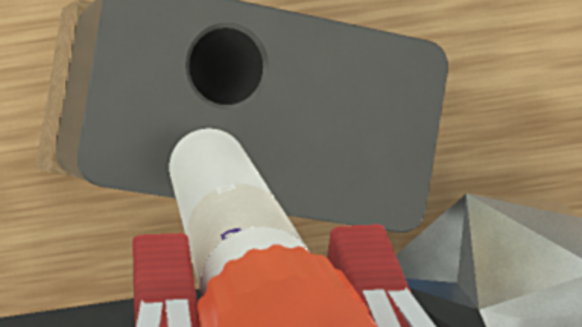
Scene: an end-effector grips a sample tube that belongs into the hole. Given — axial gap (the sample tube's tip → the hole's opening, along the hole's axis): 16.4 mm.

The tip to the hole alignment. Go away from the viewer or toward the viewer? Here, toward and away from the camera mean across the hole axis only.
Away
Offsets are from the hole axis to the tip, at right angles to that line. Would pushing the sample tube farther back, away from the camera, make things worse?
No
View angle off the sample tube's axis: 15°
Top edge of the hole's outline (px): (226, 27)
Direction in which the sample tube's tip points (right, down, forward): [-0.08, -0.22, 0.97]
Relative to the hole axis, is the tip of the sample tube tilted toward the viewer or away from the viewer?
Away
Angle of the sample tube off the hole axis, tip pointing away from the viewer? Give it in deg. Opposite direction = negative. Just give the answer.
9
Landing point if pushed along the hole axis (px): (190, 162)
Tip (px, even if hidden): (207, 165)
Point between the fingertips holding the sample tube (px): (257, 263)
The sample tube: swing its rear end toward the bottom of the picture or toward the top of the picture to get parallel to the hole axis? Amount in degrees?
11° up
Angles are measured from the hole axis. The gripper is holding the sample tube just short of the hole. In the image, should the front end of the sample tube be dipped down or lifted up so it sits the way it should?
down
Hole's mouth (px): (227, 66)
